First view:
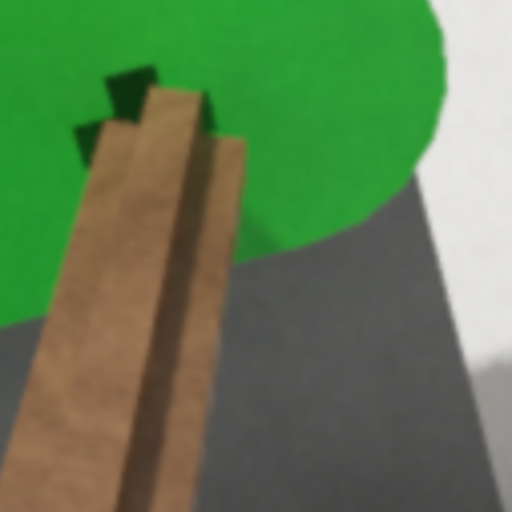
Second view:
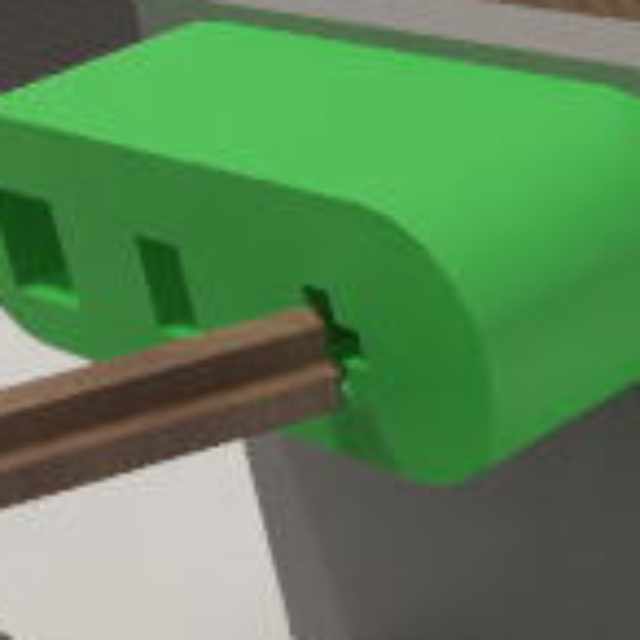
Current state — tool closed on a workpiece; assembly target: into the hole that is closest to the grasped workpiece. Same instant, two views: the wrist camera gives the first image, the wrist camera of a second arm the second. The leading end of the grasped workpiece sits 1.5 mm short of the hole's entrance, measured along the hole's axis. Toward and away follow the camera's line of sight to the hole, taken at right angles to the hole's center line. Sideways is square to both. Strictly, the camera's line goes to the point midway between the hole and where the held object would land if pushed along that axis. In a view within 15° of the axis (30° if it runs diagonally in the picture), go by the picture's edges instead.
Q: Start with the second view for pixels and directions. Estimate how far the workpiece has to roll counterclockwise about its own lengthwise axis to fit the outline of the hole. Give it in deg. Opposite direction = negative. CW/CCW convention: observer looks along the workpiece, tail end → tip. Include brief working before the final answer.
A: Across its tip, its midline runs from (320, 318) to (327, 396)
Matched to the hole, that would run from (316, 312) to (332, 402)
So it's rolled about 15° clockwise
Final answer: 15

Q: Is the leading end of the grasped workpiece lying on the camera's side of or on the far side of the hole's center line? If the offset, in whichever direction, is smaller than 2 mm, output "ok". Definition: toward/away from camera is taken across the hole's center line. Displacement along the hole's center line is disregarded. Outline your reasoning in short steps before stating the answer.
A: The second view: tip at (324, 358), hole at (326, 339)
The first view: tip at (175, 147), hole at (146, 131)
Let g be the gap along the axis, d the offset away from the second view's camera, and s the offset downward in the second view
s ≈ 1.3 mm
In the second view it looks 0.8 mm out along the axis: 0.86 g + 0.52 d = 0.8
In the first view it looks 1.3 mm across the axis (right is positive): -0.93 d + 0.36 s = 1.3
Solving: g = 1.5 mm, d = -0.9 mm
Final answer: ok

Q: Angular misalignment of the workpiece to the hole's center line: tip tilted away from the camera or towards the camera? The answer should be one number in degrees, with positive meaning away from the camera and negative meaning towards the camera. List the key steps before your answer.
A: If it were straight, the workpiece would be seen about 59° from end-on
It's seen about 75° from end-on
Its tail end leans 75 - 59 = 16° away from the camera, so its tip points towards the camera
Final answer: -16

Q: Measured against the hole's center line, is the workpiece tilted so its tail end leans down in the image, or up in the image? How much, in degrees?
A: 11 degrees up
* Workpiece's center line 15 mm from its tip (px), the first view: (143, 291)
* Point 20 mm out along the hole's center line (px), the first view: (227, 321)
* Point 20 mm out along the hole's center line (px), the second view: (116, 445)
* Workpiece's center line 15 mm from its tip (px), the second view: (137, 411)
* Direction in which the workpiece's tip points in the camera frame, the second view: [0.89, -0.28, 0.36]
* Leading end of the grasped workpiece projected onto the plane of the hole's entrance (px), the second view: (338, 350)
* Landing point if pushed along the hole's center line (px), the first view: (170, 136)
